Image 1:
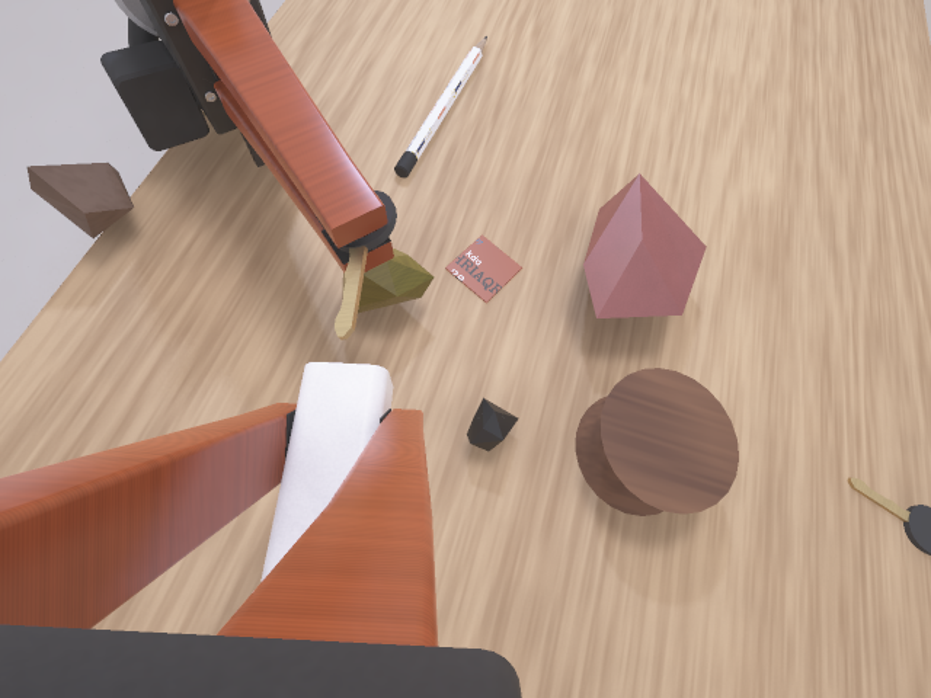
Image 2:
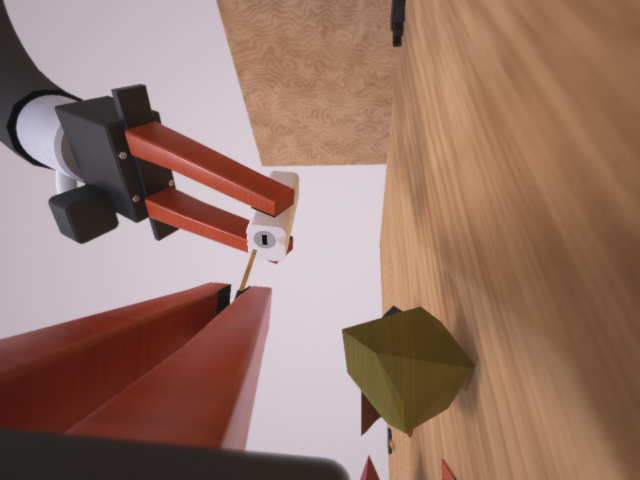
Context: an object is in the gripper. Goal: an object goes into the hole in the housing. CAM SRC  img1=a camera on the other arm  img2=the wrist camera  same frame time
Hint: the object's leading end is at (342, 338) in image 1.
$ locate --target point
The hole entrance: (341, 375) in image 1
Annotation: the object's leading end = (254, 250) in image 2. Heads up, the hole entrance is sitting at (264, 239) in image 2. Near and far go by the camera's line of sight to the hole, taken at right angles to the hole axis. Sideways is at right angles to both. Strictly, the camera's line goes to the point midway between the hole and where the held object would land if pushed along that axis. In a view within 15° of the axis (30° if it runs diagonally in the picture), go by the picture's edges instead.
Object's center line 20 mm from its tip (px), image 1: (351, 284)
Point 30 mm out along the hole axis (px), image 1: (355, 292)
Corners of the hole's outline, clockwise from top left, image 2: (261, 234), (267, 235), (267, 245), (262, 244)
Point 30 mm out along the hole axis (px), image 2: (252, 276)
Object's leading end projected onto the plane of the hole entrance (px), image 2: (259, 238)
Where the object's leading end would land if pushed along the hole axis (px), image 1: (336, 371)
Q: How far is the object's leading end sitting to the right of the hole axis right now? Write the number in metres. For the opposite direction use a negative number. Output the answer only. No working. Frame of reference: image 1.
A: -0.0017
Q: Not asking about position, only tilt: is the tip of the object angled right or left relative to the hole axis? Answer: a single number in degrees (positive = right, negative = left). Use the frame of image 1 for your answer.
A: 0
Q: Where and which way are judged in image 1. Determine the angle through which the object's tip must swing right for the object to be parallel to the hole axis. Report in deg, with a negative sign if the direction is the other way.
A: 0
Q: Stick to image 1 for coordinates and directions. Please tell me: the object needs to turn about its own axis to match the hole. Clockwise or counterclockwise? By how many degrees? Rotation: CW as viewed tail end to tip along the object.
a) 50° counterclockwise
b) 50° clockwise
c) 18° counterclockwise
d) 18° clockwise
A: c
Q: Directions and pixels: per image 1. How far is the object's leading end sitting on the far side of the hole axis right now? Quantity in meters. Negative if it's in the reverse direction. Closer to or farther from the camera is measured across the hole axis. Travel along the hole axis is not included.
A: -0.0028
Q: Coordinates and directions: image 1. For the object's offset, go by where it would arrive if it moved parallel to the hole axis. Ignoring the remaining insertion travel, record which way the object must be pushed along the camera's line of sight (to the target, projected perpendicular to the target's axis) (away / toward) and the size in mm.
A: Away, 2.8 mm
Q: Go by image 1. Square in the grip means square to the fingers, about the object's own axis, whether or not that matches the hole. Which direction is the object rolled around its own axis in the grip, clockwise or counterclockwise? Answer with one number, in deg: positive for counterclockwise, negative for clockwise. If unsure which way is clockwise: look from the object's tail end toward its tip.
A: -18
